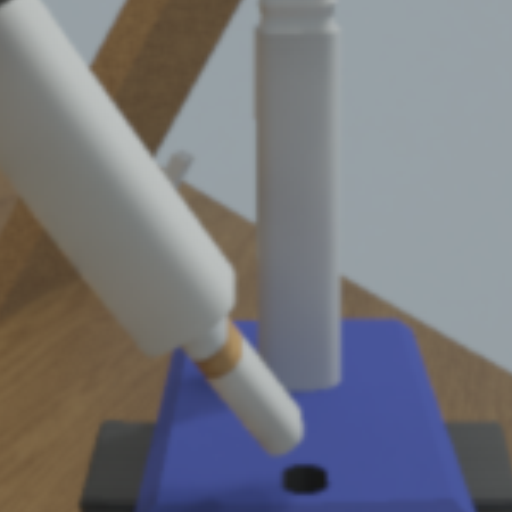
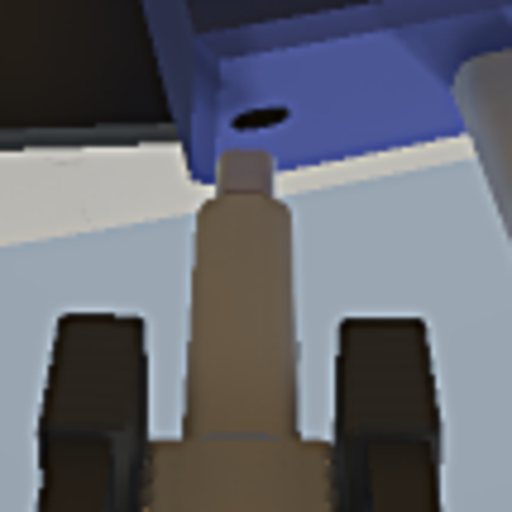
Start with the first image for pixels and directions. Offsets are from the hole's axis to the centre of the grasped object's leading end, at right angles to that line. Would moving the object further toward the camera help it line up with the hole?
No
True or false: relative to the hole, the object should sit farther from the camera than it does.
True
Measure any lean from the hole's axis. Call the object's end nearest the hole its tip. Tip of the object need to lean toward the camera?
Yes
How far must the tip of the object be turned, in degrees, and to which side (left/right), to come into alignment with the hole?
30.6 degrees, left
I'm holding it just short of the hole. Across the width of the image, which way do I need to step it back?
To the right.
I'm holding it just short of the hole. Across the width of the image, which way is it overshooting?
To the left.
